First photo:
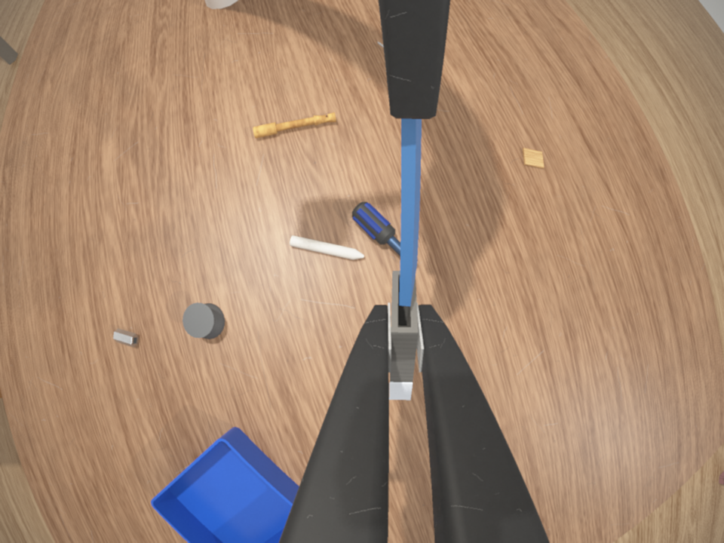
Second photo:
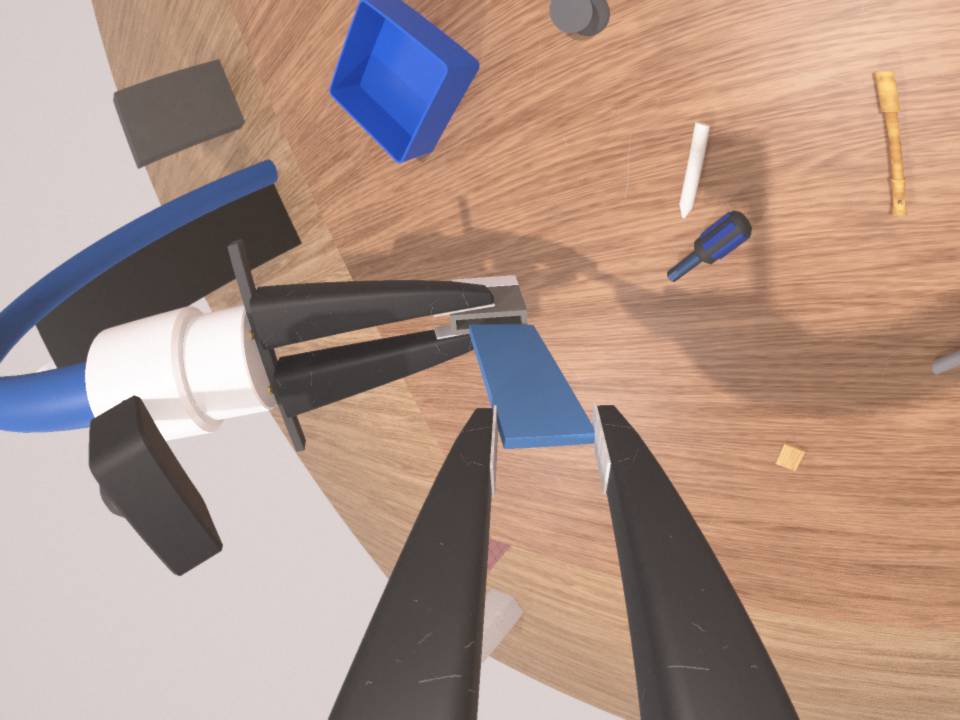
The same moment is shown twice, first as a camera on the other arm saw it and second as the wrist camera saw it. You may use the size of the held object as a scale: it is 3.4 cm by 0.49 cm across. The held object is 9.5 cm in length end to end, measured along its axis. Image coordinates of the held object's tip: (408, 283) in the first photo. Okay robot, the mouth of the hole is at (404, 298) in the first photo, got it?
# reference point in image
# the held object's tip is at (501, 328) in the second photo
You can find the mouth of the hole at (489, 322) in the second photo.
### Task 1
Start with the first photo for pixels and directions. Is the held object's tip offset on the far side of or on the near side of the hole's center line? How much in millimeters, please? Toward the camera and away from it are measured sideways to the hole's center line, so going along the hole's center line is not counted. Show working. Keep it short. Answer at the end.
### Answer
The first photo: tip at (408, 283), hole at (404, 298)
The second photo: tip at (501, 328), hole at (489, 322)
Let g be the gap along the axis, d the offset away from the first photo's camera, and s the offset to the right in the first photo
s ≈ 1.8 mm
In the first photo it looks 7.3 mm out along the axis: 0.72 g + 0.69 d - 0.01 s = 7.3
In the second photo it looks 6.0 mm across the axis (right is positive): 0.99 d - 0.12 s = 6.0
Solving: g = 4.1 mm, d = 6.3 mm
Answer: 6.3 mm to the far side
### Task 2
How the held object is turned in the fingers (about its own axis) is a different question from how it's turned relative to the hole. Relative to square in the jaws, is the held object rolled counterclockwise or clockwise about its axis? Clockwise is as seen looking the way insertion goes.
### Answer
Clockwise
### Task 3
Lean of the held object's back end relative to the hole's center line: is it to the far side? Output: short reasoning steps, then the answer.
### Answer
If it were straight, the held object would be seen about 49° from end-on
It's seen about 55° from end-on
Its back end leans 55 - 49 = 6° to the far side, so its tip points to the near side
Answer: Yes
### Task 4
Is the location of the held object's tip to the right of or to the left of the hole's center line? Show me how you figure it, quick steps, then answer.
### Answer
Tip at (408, 283), hole at (404, 298)
Gap along the axis ≈ 4.1 mm
Pushed straight in, it lands at (408, 289)
Its miss has a component of 3.9 px right
Scale that way ≈ 2.13 px/mm
Offset = 3.9 / 2.13 = 1.8 mm
Answer: Right
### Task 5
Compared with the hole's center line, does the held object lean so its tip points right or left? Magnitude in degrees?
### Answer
0°
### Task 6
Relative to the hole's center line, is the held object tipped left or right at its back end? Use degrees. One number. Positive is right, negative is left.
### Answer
0
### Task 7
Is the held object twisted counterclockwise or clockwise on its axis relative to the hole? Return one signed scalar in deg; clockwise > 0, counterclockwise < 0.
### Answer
7
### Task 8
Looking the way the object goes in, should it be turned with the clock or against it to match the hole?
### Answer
Against it
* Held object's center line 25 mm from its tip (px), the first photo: (410, 235)
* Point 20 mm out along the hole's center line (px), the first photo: (405, 265)
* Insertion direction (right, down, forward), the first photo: [0.05, 0.77, 0.64]
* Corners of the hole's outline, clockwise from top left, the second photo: (455, 320), (521, 315), (521, 325), (456, 329)
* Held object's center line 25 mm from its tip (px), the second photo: (511, 350)
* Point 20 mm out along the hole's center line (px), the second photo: (491, 339)
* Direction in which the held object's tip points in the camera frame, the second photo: [-0.15, -0.47, 0.87]
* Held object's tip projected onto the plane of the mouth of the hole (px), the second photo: (500, 325)
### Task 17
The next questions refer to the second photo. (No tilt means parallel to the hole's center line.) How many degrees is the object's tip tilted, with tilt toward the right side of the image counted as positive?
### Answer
-6°
